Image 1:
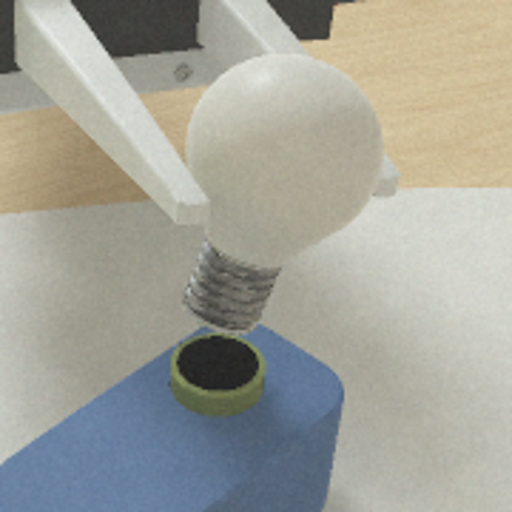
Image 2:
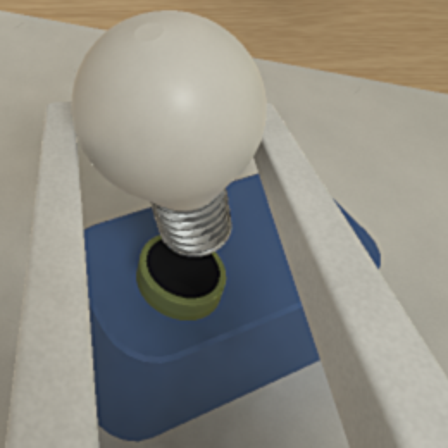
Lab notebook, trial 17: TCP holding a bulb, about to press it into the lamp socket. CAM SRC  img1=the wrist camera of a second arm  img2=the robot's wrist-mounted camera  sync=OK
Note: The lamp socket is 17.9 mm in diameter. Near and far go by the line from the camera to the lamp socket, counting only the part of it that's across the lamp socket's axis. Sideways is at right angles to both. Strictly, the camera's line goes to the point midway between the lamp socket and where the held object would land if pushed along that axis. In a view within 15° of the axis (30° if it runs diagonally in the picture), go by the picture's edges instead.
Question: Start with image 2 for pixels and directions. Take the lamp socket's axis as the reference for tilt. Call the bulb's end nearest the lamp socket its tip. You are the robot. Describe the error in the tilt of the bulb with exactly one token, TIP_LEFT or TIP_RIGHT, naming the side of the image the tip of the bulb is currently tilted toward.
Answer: TIP_RIGHT

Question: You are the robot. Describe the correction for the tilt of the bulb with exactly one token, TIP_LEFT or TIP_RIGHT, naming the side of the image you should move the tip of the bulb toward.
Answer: TIP_LEFT

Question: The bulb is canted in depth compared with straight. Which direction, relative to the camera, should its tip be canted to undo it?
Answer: Toward the camera

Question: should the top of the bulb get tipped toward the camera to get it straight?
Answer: no
